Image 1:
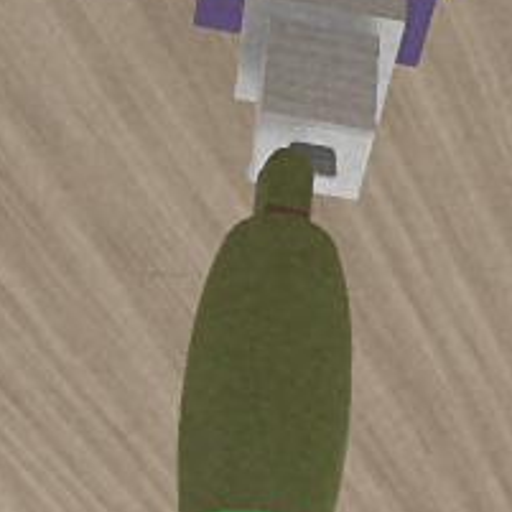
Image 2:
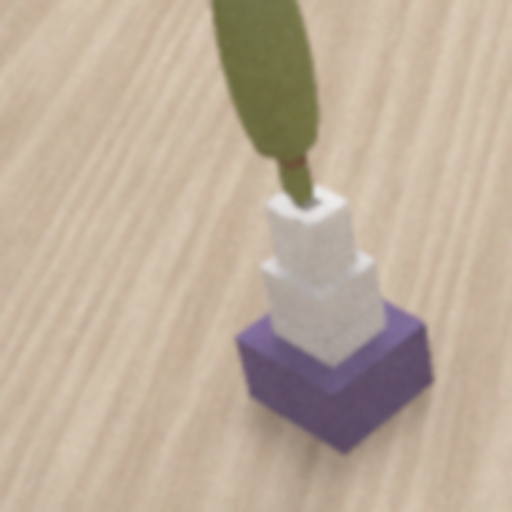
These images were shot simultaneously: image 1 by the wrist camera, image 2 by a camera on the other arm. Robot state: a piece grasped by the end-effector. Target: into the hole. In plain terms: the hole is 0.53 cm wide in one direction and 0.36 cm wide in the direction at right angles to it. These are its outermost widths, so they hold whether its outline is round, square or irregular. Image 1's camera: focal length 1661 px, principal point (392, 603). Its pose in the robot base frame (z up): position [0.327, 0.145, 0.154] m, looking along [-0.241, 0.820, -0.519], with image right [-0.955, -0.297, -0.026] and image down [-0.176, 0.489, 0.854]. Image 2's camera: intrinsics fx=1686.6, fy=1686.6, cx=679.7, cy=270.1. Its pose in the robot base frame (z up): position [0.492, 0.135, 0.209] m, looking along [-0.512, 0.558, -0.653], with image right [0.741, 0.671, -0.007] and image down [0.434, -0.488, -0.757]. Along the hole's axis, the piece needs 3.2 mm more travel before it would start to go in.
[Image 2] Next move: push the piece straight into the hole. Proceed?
No. Swing the piece's tail end 2° away from the camera, pivoting on its tip. Roll it 4° counterclockwise, as seen from its tail end. Move the piece 0.9 mm right and 3.3 mm away from the camera. Then slide it straight in.

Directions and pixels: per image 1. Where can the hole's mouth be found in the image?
(310, 159)

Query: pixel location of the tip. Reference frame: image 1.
(290, 159)

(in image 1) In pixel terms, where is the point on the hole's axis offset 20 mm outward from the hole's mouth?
(297, 330)

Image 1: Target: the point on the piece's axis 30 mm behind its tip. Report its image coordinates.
(264, 421)

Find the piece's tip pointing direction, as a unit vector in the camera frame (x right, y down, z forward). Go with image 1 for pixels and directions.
[0.03, -0.83, 0.56]

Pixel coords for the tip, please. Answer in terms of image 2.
(299, 199)

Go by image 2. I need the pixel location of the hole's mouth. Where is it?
(305, 201)

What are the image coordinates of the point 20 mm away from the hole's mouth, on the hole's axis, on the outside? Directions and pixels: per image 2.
(285, 98)

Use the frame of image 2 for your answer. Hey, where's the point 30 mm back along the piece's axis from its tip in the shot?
(263, 42)

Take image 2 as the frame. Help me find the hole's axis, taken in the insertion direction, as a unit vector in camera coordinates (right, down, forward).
[0.01, 0.76, 0.65]

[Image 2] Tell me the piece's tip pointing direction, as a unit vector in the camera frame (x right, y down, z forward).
[0.02, 0.73, 0.68]

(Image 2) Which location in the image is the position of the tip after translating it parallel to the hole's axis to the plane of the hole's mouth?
(302, 214)

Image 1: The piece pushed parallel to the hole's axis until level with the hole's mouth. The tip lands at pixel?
(292, 133)

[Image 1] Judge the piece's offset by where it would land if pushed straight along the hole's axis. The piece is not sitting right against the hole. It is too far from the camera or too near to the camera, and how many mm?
Too near to the camera, by 2.9 mm.

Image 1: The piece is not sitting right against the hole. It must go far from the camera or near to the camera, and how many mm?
Far from the camera, by 2.9 mm.

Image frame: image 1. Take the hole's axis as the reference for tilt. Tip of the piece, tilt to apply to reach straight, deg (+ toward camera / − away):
2°

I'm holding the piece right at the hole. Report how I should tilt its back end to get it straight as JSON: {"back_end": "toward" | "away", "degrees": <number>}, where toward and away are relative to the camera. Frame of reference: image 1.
{"back_end": "away", "degrees": 2}
